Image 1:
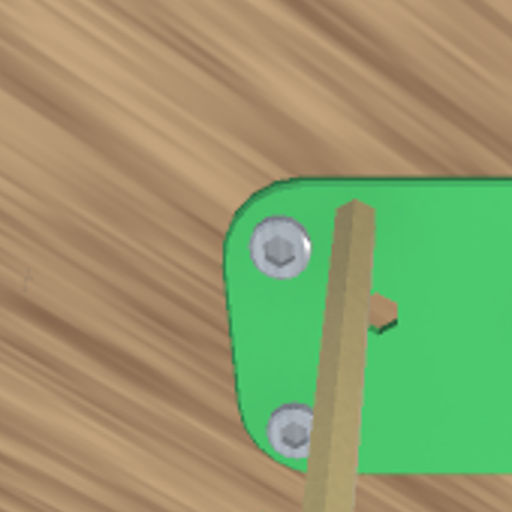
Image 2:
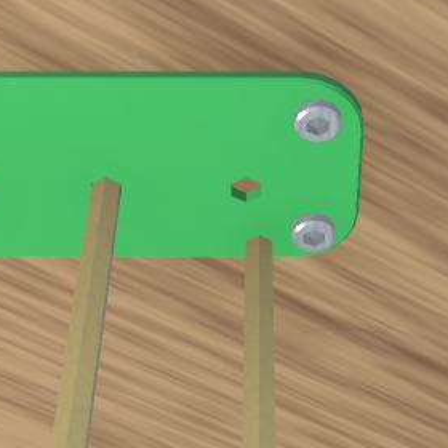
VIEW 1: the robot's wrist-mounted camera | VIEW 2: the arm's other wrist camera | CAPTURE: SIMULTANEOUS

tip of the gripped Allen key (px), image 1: (356, 217)
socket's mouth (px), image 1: (377, 314)
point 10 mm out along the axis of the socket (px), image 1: (371, 364)
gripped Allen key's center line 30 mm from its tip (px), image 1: (334, 442)
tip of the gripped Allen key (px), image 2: (258, 246)
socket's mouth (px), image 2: (246, 189)
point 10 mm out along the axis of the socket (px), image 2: (245, 252)
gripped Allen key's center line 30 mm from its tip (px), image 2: (259, 424)
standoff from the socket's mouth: 0.5 mm
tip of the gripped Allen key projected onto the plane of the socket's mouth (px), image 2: (258, 243)
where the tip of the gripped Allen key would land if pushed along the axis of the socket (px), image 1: (356, 215)
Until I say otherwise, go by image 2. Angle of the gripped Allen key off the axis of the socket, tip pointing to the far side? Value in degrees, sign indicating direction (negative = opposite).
11
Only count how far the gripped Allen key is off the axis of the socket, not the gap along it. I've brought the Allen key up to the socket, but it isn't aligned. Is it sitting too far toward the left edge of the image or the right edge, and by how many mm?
The right edge, 1.5 mm
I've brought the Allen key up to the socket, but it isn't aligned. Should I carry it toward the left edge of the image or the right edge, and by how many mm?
The left edge, 1.5 mm
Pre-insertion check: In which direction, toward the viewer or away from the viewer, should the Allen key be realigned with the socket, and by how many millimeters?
Toward the viewer, 9.2 mm
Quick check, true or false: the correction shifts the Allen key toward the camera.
True
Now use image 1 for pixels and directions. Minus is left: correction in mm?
3.0 mm
